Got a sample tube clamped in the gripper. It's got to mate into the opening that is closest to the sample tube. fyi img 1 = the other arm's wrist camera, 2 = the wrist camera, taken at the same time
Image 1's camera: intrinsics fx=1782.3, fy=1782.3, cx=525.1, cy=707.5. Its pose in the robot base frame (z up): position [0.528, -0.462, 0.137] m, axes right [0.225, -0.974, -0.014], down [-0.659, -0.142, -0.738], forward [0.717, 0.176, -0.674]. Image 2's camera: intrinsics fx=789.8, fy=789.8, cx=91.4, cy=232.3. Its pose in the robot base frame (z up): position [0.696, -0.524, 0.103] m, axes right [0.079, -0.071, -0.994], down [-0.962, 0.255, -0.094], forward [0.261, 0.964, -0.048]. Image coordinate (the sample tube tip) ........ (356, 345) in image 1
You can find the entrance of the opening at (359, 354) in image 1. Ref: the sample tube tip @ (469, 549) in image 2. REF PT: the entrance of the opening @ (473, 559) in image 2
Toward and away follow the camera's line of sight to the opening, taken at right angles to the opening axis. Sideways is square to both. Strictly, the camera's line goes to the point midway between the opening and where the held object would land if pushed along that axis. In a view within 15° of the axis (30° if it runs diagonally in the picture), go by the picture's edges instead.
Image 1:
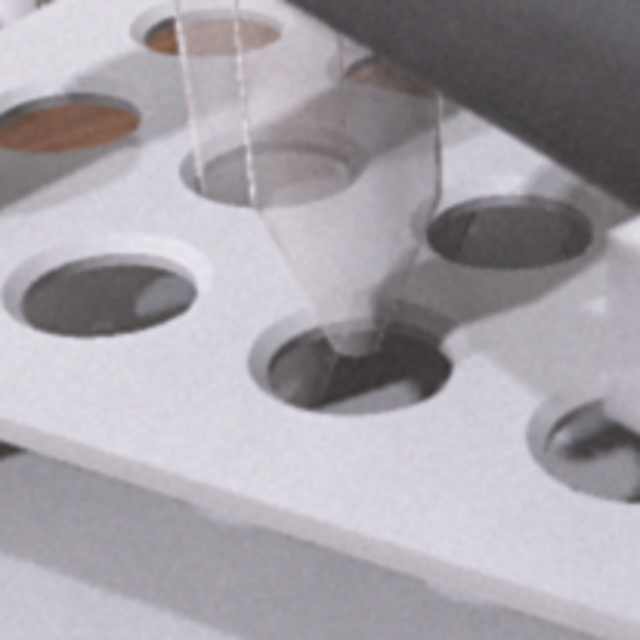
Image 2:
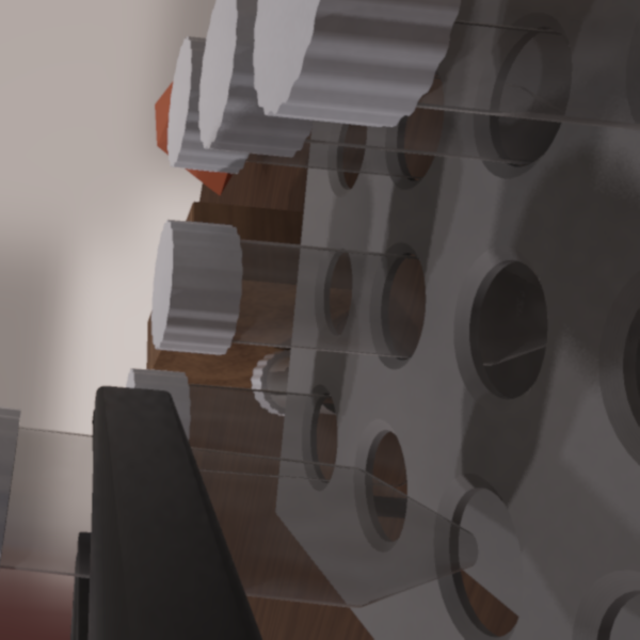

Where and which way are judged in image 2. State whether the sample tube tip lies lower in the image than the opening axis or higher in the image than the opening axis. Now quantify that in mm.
higher, 1.3 mm
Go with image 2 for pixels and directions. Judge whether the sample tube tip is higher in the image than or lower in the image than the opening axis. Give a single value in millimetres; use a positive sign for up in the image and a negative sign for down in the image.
1.3
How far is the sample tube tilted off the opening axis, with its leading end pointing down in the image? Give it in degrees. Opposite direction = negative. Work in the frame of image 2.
2
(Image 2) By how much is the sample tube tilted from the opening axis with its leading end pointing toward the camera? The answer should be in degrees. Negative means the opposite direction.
-1
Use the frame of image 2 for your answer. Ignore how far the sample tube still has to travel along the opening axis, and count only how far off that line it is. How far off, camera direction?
0.6 mm too far from the camera.
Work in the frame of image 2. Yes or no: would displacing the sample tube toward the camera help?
Yes
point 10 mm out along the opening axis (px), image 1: (351, 268)
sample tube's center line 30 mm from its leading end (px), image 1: (339, 64)
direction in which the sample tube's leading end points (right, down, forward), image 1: [-0.01, 0.76, 0.65]
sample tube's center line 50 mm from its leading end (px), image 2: (128, 509)
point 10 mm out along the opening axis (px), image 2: (406, 553)
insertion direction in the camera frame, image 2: [0.99, 0.09, 0.05]
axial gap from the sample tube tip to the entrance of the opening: 0.2 mm
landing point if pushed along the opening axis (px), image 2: (470, 549)
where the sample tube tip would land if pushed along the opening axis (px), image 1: (356, 347)
